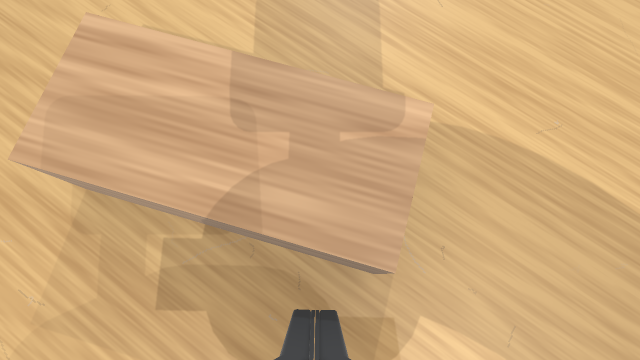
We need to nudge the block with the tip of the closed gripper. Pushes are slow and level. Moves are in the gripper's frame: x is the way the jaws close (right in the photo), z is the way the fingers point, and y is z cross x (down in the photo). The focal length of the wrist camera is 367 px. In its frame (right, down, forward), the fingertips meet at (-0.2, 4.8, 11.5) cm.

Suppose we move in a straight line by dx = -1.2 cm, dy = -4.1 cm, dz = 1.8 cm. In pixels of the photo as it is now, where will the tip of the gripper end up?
(283, 192)

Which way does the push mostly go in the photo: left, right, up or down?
up

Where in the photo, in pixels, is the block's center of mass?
(239, 151)

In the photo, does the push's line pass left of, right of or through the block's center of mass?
Right of it

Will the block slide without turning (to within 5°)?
No
